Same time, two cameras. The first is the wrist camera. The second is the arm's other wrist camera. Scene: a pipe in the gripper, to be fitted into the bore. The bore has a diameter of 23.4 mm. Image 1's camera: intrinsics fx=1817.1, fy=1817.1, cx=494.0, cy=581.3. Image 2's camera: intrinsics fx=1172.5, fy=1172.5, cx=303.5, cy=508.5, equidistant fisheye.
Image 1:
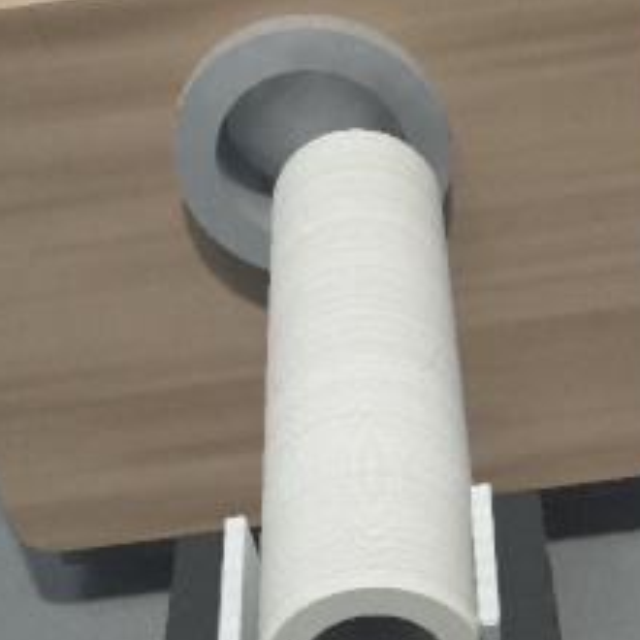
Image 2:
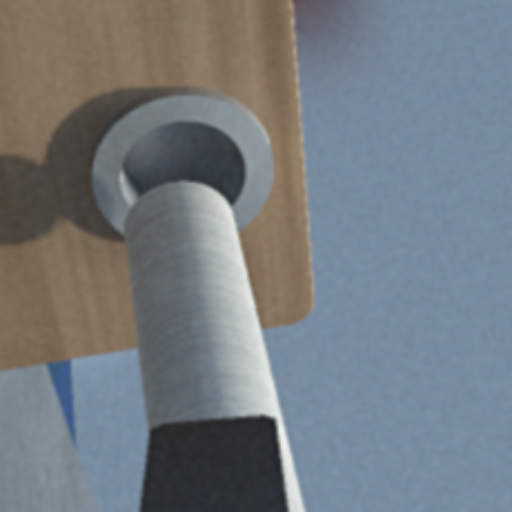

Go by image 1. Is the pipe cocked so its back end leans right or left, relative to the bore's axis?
right
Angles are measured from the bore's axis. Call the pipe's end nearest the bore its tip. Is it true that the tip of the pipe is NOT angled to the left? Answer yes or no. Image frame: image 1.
no
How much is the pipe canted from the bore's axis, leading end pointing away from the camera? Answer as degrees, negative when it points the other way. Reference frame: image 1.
2
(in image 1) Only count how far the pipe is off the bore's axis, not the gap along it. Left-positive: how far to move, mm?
6 mm
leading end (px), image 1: (357, 207)
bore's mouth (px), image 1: (312, 159)
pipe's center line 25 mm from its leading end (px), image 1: (361, 320)
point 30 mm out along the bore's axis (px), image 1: (304, 295)
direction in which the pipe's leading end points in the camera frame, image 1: [-0.08, -0.65, 0.76]
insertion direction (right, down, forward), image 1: [-0.04, -0.67, 0.74]
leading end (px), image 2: (179, 227)
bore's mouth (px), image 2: (183, 176)
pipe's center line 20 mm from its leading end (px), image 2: (190, 294)
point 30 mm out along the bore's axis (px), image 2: (196, 267)
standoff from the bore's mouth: 9 mm
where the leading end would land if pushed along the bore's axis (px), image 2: (175, 201)
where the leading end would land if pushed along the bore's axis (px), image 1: (358, 168)
